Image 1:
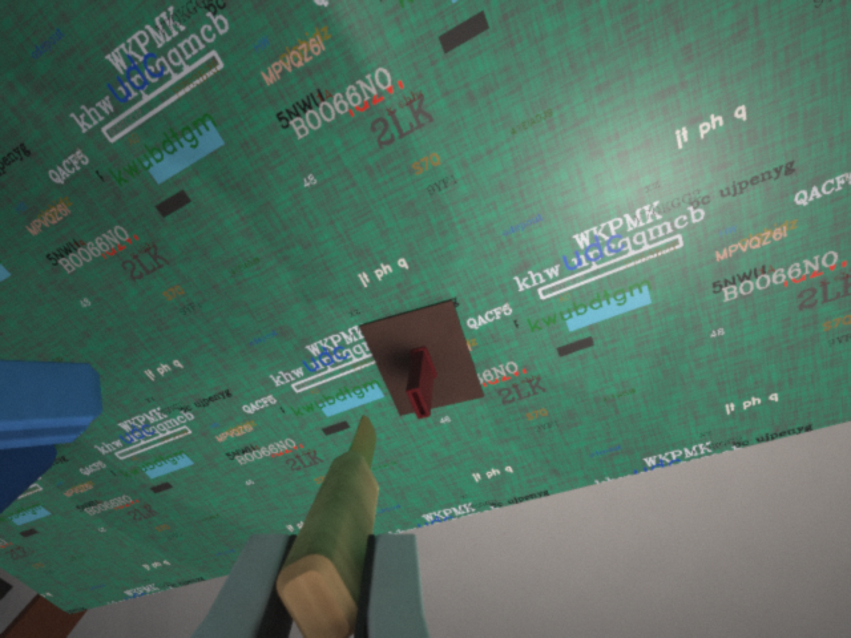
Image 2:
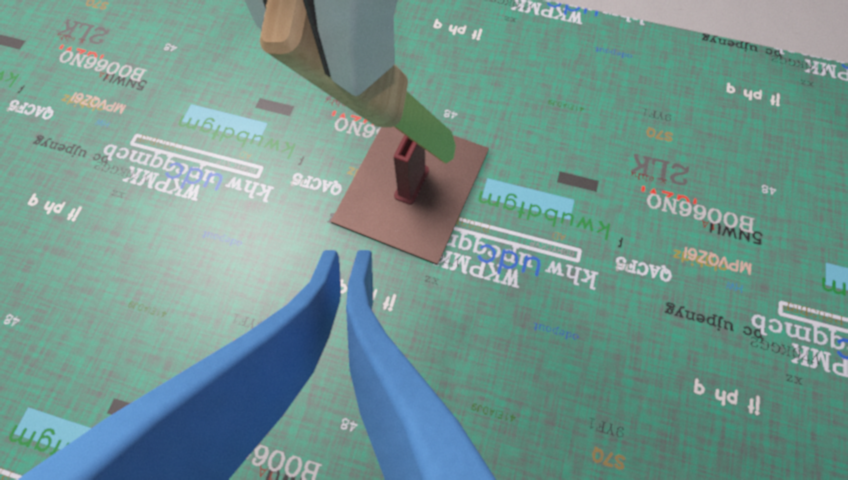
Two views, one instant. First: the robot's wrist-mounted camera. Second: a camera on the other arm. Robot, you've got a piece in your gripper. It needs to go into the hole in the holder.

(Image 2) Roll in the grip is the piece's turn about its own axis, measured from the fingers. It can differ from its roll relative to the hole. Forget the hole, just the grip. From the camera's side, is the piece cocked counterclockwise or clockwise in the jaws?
counterclockwise
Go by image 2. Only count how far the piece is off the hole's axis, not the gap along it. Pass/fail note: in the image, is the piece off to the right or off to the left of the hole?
Off to the right
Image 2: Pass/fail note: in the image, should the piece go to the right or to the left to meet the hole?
To the left
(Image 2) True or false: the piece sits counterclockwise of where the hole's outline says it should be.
True.
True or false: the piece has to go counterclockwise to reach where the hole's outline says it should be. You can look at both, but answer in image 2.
False.
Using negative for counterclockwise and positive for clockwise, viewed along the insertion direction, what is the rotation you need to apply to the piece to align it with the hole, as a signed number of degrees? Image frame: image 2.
+9°
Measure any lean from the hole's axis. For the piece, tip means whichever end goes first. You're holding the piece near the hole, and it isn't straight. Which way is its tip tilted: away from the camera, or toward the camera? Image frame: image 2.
away
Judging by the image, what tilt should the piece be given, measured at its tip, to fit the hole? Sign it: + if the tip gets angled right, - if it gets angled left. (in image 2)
-22°
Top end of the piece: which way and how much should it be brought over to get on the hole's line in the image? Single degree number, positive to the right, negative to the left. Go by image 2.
22°
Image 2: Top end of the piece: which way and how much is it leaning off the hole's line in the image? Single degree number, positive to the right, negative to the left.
-22°
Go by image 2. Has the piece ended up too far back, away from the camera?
No
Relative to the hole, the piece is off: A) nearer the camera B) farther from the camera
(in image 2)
A
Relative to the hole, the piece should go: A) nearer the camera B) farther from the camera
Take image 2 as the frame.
B
